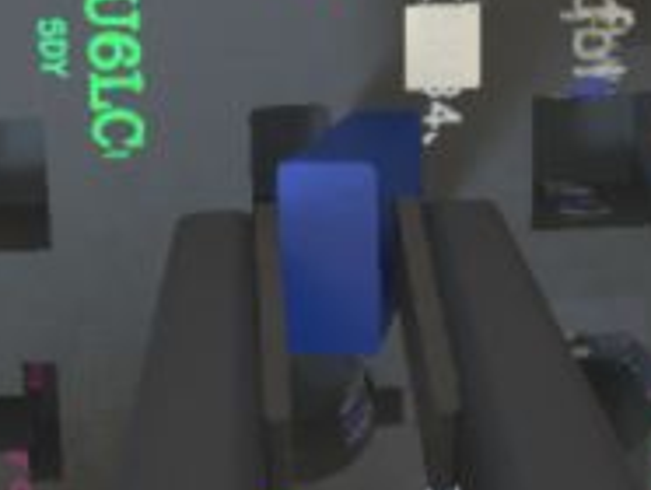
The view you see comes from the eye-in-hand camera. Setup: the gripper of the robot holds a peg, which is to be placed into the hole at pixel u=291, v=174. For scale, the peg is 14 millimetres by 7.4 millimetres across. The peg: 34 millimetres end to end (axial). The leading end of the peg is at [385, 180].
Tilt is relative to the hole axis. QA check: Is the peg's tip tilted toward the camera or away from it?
The tip is tilted 16° away from the camera.
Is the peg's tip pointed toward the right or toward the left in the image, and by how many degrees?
Toward the right, 11°
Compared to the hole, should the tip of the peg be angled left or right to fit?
Left.
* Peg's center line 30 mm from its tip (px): [337, 245]
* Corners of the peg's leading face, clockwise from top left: [347, 110], [420, 111], [424, 251], [351, 249]
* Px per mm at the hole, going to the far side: 9.2
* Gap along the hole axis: 2.5 mm
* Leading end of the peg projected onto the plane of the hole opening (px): [382, 171]
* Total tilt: 20°
